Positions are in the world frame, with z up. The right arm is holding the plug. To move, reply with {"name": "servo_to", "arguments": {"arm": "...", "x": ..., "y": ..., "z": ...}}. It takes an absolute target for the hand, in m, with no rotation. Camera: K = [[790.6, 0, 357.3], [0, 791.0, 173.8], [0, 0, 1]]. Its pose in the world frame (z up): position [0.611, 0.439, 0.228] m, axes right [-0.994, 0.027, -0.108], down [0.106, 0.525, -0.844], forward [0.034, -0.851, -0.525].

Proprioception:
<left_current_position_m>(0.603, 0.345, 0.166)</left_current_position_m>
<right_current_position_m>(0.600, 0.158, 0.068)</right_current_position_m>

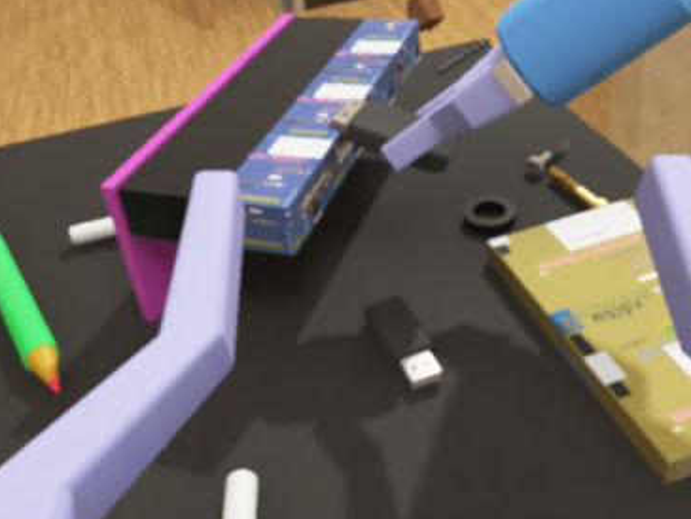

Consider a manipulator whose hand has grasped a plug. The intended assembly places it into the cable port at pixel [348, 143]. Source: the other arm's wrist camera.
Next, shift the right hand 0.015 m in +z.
{"name": "servo_to", "arguments": {"arm": "right", "x": 0.600, "y": 0.158, "z": 0.083}}
